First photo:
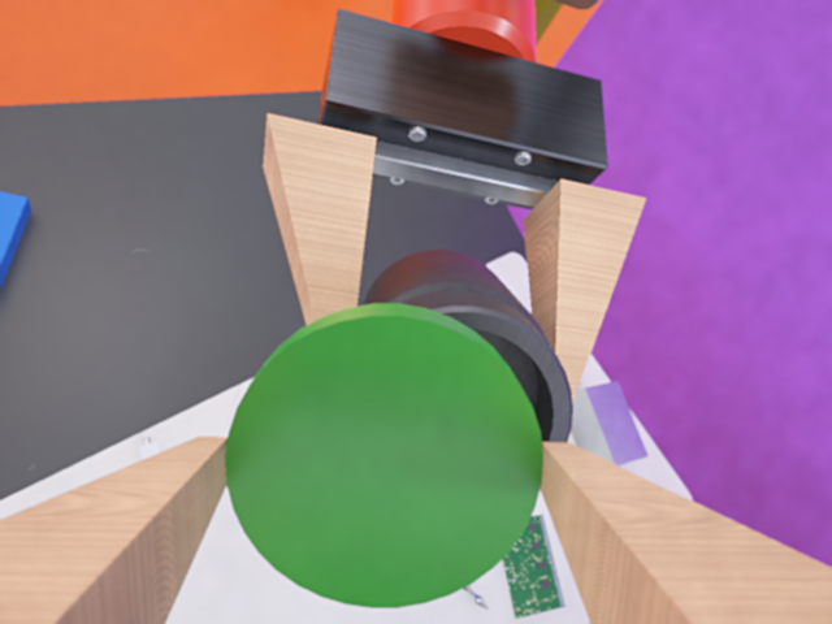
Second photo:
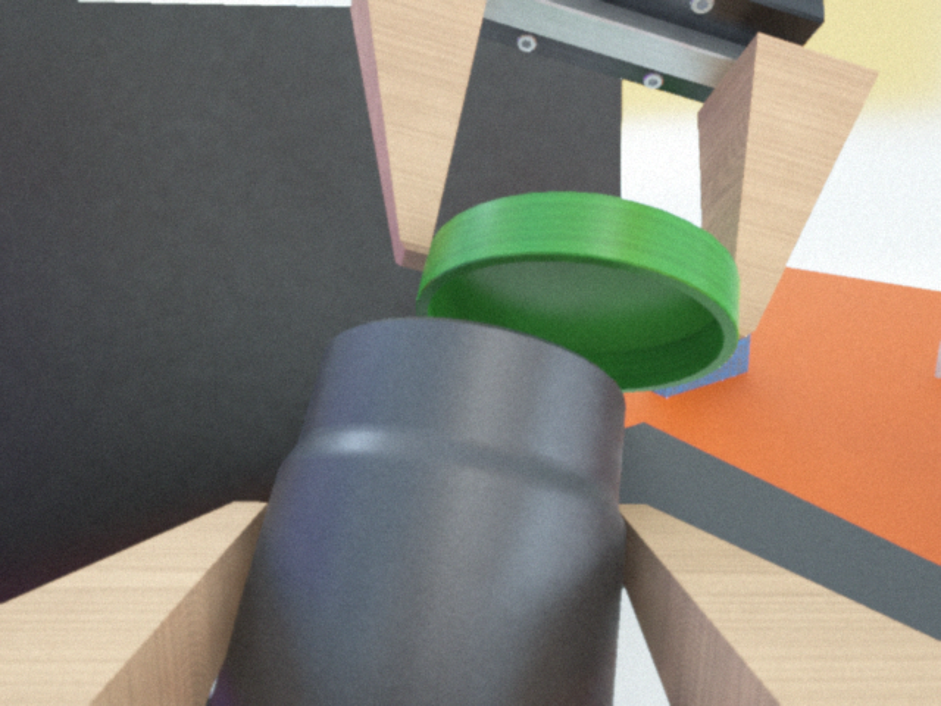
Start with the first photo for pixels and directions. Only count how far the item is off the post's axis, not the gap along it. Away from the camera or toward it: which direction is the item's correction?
Away from the camera.
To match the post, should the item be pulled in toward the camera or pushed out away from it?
Pushed out
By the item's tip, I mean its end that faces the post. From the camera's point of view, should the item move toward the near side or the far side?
Toward the far side.
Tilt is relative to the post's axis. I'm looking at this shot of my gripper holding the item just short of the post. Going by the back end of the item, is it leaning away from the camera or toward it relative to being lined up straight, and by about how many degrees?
Toward the camera, 2°
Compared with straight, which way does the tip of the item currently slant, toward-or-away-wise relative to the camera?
Away from the camera
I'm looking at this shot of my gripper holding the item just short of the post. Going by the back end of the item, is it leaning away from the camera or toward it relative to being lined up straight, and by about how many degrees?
Toward the camera, 2°
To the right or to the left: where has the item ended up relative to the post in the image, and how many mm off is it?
To the left, 16 mm
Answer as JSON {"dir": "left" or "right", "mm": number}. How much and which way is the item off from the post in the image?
{"dir": "left", "mm": 16}
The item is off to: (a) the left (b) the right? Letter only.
a
